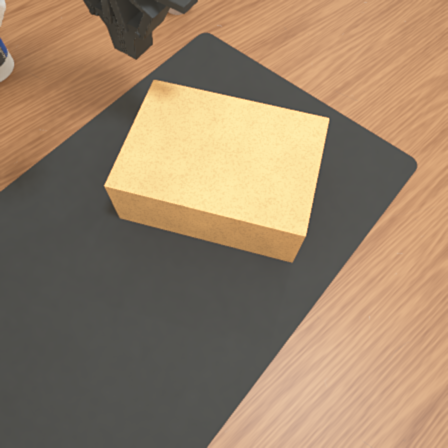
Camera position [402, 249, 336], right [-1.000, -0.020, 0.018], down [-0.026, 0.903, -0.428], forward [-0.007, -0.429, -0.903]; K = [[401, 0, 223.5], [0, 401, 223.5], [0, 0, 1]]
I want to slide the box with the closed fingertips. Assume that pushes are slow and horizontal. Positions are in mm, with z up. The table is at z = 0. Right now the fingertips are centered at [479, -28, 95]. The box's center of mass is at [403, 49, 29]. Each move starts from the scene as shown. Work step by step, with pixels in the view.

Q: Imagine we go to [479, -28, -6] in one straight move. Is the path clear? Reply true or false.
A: Path of the gripper's tip: [133, 46] to [151, 124]
Height above the table: 95 mm to -6 mm
After 37 mm, a finger hits the box at [153, 79].
Answer: false

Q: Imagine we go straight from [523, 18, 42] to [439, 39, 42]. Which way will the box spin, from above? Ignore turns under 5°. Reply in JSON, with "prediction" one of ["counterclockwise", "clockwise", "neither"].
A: Center of mass: [221, 169]
Path: [90, 129] to [181, 151]
The line of the push goes through the center of mass.
That leaves almost no lever to turn it.
Answer: {"prediction": "neither"}
